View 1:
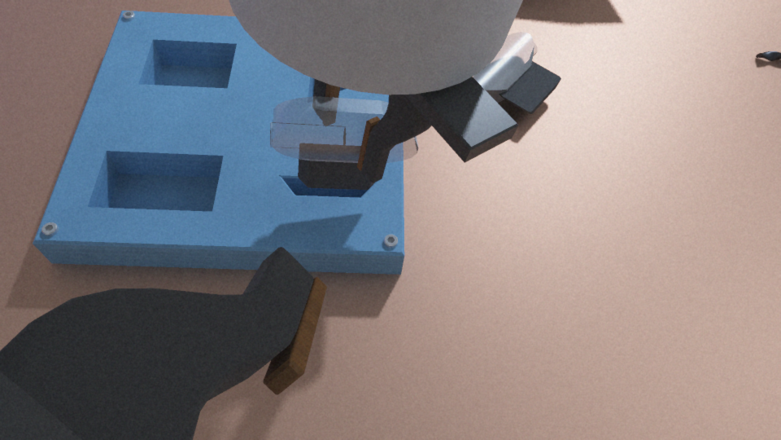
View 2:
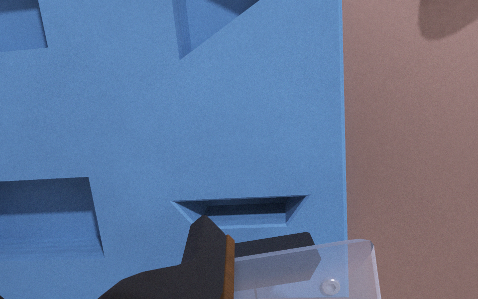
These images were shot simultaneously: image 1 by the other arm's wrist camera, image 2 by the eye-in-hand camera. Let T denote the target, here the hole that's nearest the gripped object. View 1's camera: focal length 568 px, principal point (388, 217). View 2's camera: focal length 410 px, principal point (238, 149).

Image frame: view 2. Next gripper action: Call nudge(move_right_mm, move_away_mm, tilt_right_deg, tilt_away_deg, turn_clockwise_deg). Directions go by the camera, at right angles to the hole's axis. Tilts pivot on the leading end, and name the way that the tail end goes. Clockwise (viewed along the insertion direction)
nudge(-5.7, -4.6, -3, 9, 5)
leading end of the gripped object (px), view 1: (338, 184)
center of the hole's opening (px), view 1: (328, 187)
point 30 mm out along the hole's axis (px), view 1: (326, 140)
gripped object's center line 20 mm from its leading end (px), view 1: (343, 147)
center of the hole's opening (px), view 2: (239, 213)
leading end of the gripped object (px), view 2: (253, 247)
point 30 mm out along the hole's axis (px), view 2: (226, 269)
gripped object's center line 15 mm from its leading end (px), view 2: (254, 271)
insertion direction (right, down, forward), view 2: [0.11, -0.28, 0.96]
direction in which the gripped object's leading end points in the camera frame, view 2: [0.02, -0.13, 0.99]
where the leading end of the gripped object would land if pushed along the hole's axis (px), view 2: (256, 230)
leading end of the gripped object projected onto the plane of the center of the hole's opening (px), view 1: (338, 199)
